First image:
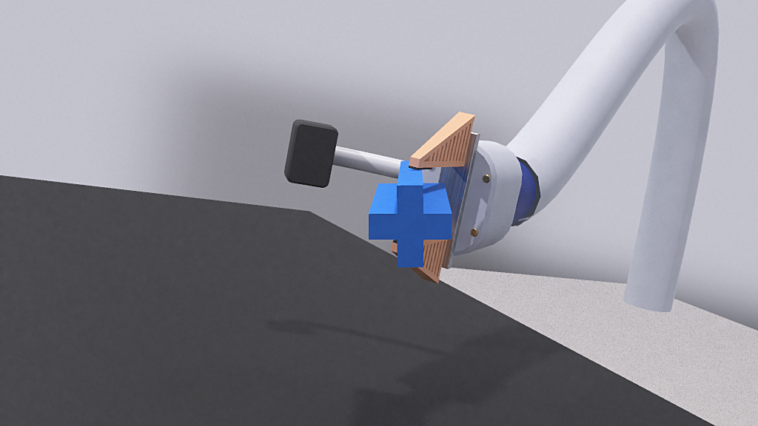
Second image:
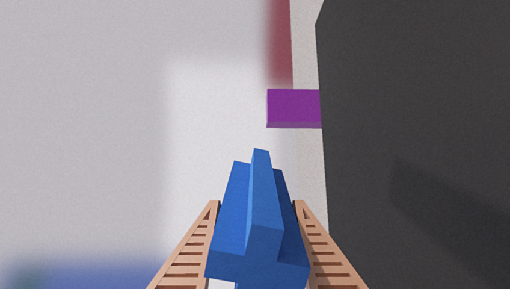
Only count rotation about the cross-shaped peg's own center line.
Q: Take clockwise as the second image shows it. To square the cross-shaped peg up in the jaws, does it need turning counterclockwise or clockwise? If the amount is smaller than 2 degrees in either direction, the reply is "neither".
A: counterclockwise
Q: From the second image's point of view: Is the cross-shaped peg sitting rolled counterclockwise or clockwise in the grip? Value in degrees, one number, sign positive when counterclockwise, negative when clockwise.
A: -12
